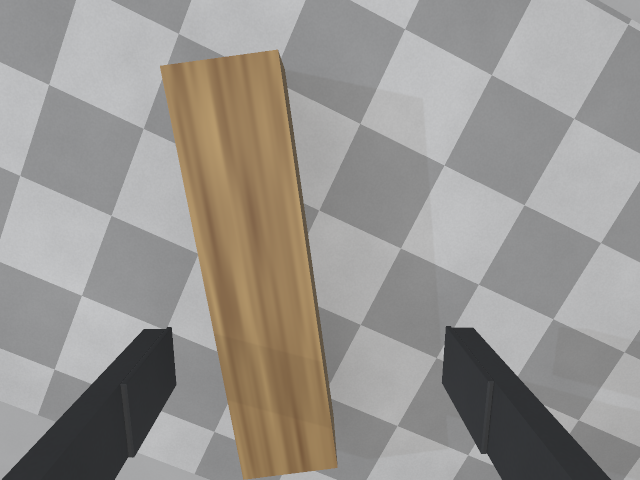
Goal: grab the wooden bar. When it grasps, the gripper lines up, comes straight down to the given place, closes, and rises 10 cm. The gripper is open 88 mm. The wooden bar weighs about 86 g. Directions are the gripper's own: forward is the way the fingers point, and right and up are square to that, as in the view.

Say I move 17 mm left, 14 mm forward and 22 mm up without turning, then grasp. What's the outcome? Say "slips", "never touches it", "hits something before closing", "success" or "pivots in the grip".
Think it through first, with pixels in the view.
Open fingertips: (134, 278) and (388, 277)
Their height above the table: 19 mm
Way in: clear.
The fingers overlap it by 11 mm from their tips.
Width at the pads: 36 mm
Once gripped, the pads press on it about 5° from head-on.
Weight: about 86 g
Center of mass: (264, 275), 1 mm horizontally from the middle of where it's gripped
The pads can hold that.
Answer: success
